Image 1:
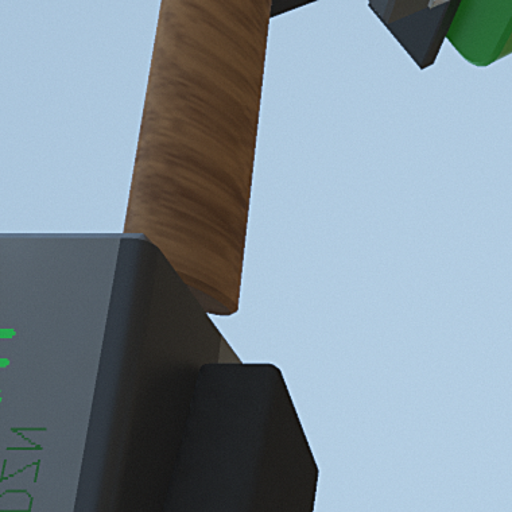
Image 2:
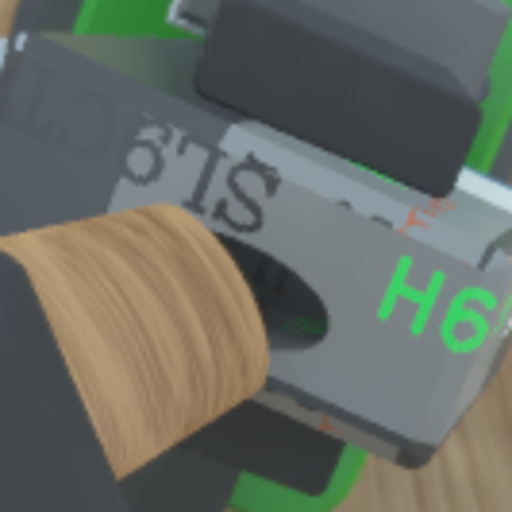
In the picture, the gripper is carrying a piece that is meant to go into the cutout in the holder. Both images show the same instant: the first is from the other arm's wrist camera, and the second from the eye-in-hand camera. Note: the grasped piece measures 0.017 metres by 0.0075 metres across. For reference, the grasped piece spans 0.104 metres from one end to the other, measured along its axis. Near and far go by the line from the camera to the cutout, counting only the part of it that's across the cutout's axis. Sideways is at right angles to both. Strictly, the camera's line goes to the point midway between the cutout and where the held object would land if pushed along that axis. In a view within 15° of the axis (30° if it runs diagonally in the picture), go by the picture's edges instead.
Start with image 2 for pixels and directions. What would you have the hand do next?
Roll the piece 38° anticlockwise, as seen from its tail end. Then guide it straight in.
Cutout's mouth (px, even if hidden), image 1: (174,340)
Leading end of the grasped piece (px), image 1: (180,293)
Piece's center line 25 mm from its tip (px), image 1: (201,142)
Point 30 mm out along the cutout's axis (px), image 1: (199,156)
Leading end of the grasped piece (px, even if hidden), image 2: (207,298)
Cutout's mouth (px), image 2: (231,289)
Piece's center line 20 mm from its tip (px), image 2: (134,328)
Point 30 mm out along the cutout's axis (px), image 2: (129,334)
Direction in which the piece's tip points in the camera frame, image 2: [0.04, -0.23, 0.97]
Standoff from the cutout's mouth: 7 mm
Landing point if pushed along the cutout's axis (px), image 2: (227,289)
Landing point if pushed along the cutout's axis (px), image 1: (174,338)
